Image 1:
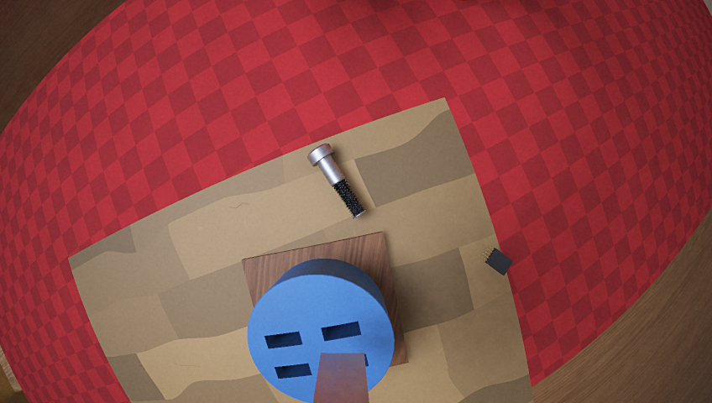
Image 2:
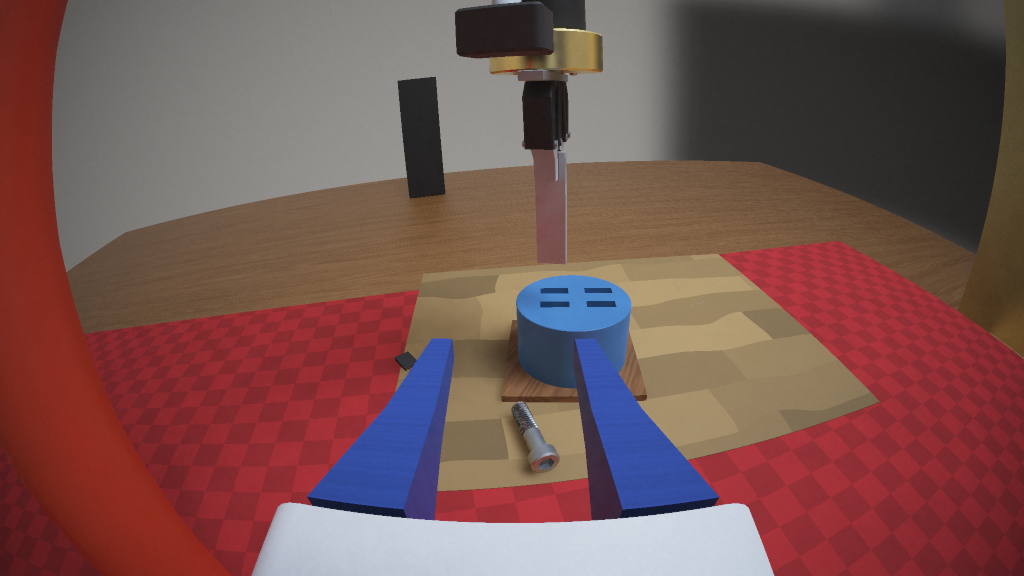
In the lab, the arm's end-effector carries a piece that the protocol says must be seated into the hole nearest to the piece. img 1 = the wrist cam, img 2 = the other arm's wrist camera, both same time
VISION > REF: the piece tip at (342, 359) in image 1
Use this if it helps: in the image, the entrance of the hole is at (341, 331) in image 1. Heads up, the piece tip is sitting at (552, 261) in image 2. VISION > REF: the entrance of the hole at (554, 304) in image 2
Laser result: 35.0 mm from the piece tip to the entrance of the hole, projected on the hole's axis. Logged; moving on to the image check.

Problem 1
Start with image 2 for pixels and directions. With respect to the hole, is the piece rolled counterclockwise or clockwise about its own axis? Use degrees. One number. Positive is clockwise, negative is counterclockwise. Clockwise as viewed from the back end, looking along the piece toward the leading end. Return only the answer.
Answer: 12
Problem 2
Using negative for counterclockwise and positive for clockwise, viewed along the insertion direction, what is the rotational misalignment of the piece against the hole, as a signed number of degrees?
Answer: +12°
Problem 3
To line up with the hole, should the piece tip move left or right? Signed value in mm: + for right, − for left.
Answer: 2.0
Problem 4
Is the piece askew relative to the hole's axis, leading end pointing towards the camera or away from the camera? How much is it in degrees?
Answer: Towards, 3°
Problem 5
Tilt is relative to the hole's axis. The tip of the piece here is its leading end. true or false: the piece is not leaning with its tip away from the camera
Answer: true
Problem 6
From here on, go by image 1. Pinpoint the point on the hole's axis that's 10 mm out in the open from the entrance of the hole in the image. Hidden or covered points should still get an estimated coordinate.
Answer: (340, 338)
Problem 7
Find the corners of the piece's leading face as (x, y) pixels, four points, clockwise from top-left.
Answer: (320, 352), (364, 352), (364, 365), (321, 365)
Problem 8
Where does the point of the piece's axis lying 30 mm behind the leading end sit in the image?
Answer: (341, 397)
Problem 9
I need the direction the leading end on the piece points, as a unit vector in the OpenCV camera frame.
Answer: [-0.02, -0.05, 1.00]
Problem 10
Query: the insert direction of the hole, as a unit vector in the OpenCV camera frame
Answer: [-0.01, 0.00, 1.00]
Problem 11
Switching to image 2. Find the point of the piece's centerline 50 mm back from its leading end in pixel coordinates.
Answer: (551, 193)
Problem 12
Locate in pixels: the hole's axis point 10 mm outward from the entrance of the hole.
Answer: (554, 292)
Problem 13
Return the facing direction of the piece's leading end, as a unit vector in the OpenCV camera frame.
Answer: [0.04, 0.91, 0.40]
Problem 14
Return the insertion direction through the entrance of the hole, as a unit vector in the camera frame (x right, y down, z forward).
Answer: [0.04, 0.89, 0.45]
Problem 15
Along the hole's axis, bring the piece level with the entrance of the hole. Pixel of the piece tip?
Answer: (552, 304)
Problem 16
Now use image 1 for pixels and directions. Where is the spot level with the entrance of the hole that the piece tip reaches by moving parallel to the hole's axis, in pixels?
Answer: (344, 331)
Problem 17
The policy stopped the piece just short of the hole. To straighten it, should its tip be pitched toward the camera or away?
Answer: Its tip should be pitched away from the camera.
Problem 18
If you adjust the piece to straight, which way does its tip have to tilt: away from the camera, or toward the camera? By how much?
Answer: Away from the camera, 3 degrees
